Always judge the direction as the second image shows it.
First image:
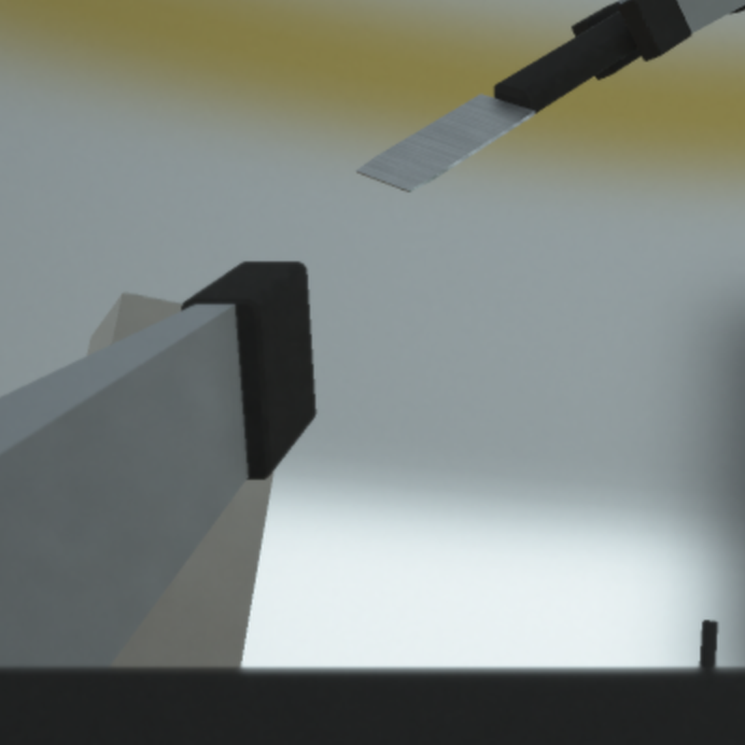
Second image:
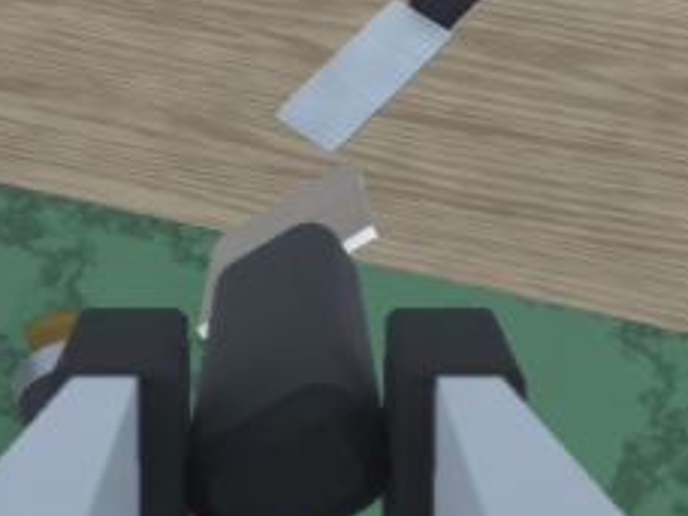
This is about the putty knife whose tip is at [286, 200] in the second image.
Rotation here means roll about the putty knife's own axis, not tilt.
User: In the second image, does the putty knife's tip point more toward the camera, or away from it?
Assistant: Away
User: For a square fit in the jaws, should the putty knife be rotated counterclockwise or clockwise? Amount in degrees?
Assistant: Clockwise, 31°
